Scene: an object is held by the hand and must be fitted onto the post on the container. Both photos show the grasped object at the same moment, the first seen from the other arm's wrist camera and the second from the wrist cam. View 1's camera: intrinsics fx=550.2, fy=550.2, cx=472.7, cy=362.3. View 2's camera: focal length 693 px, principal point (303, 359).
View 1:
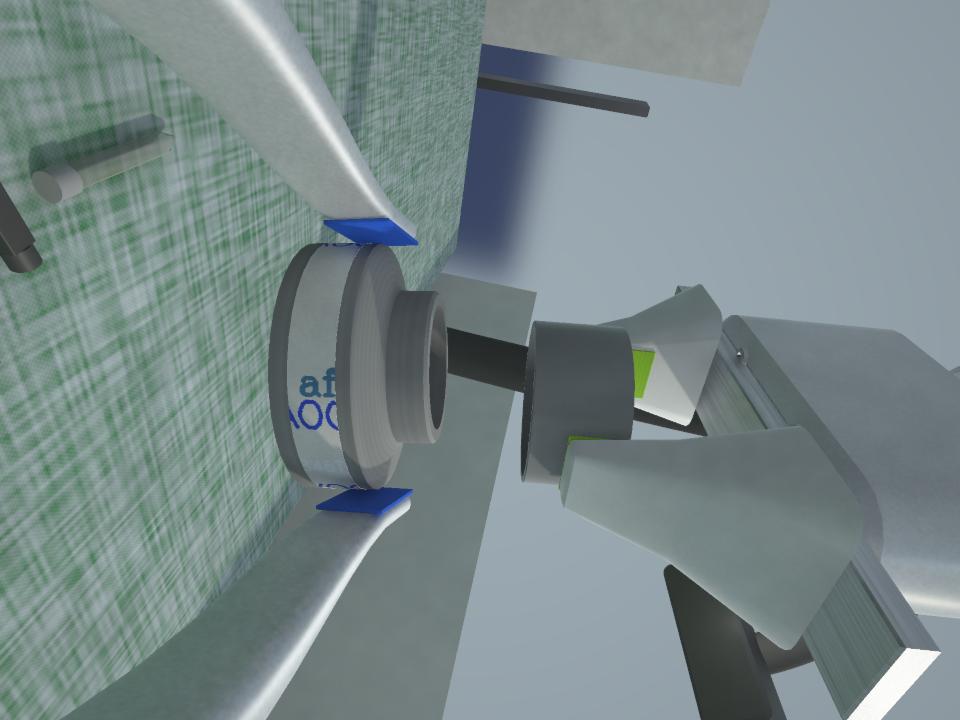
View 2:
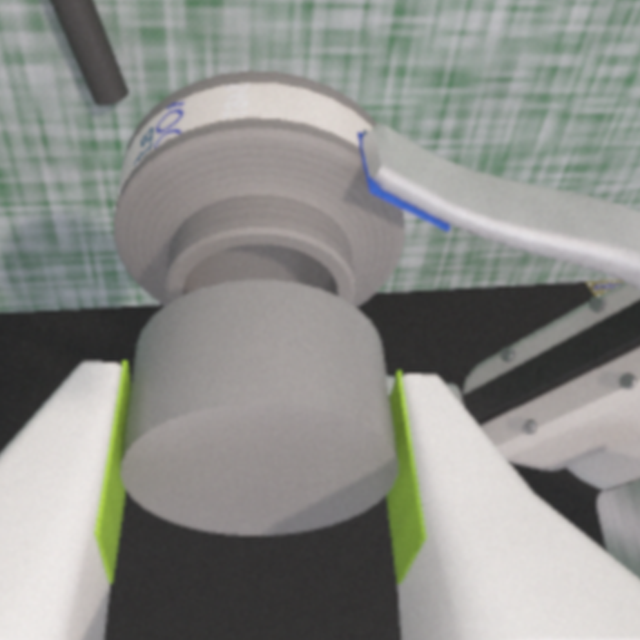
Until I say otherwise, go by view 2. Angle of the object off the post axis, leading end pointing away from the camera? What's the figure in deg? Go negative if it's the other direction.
4
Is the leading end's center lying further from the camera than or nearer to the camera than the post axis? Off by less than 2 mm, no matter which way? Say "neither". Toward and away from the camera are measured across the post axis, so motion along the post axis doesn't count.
Nearer
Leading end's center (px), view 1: (527, 400)
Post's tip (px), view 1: (438, 367)
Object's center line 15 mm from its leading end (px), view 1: (585, 405)
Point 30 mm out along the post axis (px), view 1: (558, 369)
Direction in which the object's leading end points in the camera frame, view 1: [-1.00, -0.08, 0.04]
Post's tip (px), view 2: (261, 297)
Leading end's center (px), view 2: (260, 363)
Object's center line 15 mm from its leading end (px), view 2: (261, 438)
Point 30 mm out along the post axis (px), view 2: (260, 428)
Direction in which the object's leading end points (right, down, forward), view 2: [-0.04, -0.79, 0.61]
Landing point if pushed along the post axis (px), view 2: (260, 264)
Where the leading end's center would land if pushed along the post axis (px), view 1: (441, 398)
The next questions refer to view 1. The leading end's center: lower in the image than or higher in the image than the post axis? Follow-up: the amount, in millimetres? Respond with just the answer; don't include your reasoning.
8.1 mm lower
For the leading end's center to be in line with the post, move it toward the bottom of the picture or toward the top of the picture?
Up
